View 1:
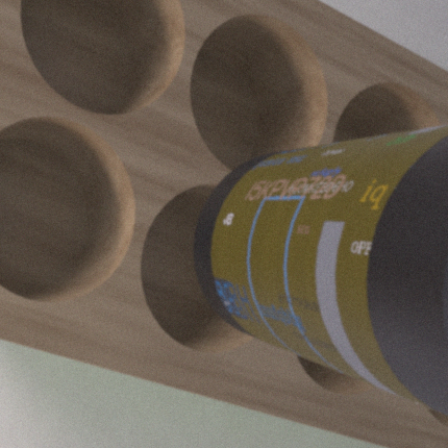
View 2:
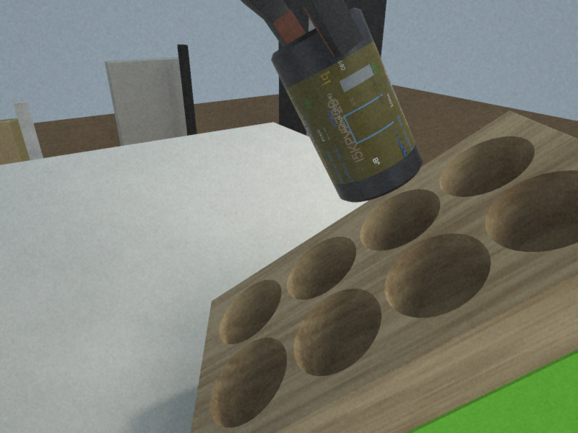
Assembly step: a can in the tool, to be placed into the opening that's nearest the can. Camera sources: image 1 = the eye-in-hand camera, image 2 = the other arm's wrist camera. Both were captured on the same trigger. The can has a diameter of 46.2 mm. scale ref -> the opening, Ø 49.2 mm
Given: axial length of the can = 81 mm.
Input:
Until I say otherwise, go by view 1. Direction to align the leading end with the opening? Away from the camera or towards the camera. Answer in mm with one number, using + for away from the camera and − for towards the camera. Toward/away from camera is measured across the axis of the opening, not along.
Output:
1.8
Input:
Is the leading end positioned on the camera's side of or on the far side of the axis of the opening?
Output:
Camera's side
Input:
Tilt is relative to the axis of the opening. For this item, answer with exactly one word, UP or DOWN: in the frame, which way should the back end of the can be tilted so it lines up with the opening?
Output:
UP
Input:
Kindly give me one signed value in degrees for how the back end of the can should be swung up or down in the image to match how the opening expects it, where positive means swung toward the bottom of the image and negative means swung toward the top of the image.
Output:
-5°
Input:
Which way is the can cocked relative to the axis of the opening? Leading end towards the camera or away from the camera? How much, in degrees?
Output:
10° away
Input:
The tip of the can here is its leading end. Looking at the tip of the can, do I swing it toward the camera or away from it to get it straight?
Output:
Toward
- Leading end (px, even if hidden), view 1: (278, 246)
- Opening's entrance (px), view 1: (215, 268)
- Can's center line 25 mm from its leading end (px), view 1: (341, 254)
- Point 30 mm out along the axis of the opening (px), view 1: (287, 269)
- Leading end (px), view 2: (380, 180)
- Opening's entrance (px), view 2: (398, 218)
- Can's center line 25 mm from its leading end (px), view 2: (361, 138)
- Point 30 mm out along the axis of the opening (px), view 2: (371, 179)
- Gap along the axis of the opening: 28.9 mm
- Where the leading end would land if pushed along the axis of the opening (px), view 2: (405, 219)
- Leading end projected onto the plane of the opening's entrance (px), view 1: (210, 248)
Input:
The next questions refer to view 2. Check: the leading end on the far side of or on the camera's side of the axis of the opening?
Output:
Camera's side
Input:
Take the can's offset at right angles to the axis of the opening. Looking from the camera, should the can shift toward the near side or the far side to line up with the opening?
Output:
Far side
